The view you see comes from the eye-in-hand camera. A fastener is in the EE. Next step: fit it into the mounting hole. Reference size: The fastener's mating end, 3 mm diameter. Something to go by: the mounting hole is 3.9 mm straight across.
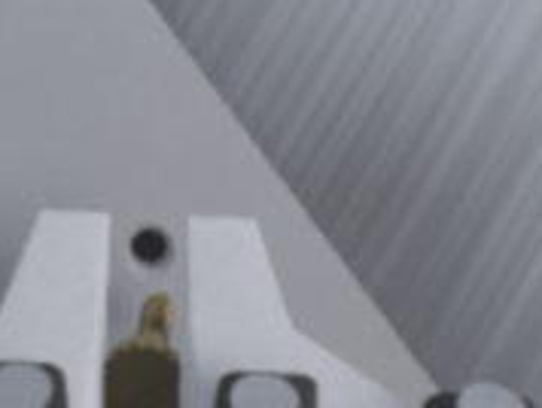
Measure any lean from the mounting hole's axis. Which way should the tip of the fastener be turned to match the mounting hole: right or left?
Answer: Left
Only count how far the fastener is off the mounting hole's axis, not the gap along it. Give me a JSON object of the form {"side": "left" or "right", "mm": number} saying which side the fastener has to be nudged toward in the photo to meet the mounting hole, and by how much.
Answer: {"side": "left", "mm": 1}
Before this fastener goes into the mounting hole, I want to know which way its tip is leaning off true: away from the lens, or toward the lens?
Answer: Toward the lens
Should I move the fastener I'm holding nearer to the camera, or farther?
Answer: I should move it nearer.
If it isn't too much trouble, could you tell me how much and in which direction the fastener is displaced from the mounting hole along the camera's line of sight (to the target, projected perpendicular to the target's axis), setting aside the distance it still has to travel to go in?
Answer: 4 mm away from the camera
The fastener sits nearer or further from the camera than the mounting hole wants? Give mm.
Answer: Further, 4 mm.
